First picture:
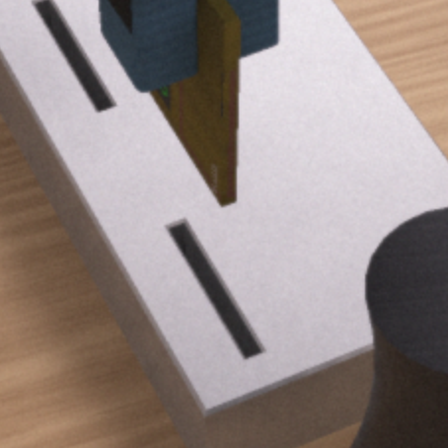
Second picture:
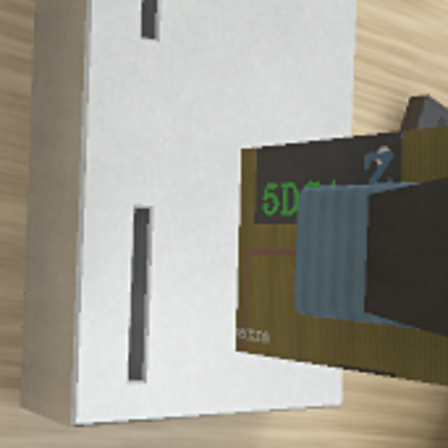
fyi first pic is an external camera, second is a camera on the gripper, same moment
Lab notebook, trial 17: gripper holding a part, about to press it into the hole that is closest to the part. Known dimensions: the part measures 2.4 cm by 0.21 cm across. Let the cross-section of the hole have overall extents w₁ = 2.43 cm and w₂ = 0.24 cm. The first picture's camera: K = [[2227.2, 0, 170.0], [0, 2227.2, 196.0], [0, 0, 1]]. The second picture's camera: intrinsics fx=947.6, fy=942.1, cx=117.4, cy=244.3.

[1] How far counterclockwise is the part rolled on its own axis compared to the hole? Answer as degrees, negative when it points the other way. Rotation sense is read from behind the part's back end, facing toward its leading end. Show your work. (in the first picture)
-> Across its leading end, its midline runs from (180, 144) to (195, 138)
Matched to the hole, that would run from (180, 144) to (195, 138)
So it's rolled about 0°
So: 0

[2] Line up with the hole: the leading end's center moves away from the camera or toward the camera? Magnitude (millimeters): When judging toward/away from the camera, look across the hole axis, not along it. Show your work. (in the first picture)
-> The first picture: leading end at (188, 141), hole at (214, 287)
The second picture: leading end at (244, 250), hole at (140, 295)
Let g be the gap along the axis, d the offset away from the first picture's camera, and s the offset to the right in the first picture
s ≈ -2.7 mm
In the first picture it looks 18.7 mm out along the axis: 0.61 g + 0.8 d + 0.01 s = 18.7
In the second picture it looks -6.8 mm across the axis (down is positive): -0.95 d + 0.31 s = -6.8
Solving: g = 22.5 mm, d = 6.3 mm
So: toward, 6.3 mm

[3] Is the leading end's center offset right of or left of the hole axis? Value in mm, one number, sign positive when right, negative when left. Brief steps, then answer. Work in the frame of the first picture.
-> Leading end at (188, 141), hole at (214, 287)
Gap along the axis ≈ 22.7 mm
Pushed straight in, it lands at (192, 251)
Its miss has a component of 20.1 px left
Scale that way ≈ 7.42 px/mm
Offset = 20.1 / 7.42 = 2.7 mm
So: -2.7

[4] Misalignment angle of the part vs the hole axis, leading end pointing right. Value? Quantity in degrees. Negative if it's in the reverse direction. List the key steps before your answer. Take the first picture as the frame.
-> Leading end at (188, 141)
10 mm back along its center line: (188, 87)
If it were straight, that would be at (185, 88)
The difference has a component of 2.3 px right
At about 8.04 px/mm, that's 2.3 / 8.04 = 0.3 mm
Its back end leans asin(0.3 / 10) = 2° that way, so its leading end points left
So: -2

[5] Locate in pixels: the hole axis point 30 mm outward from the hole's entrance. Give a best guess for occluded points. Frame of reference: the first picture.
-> (209, 139)

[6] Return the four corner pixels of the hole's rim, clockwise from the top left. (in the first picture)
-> (167, 226), (184, 220), (262, 350), (245, 357)

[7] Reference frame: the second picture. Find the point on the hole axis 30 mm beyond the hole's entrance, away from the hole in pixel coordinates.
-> (282, 312)

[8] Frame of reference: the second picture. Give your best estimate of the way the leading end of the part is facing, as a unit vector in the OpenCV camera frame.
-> [-0.54, -0.01, 0.84]

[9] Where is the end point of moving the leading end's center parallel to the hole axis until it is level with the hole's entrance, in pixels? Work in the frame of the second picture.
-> (142, 246)
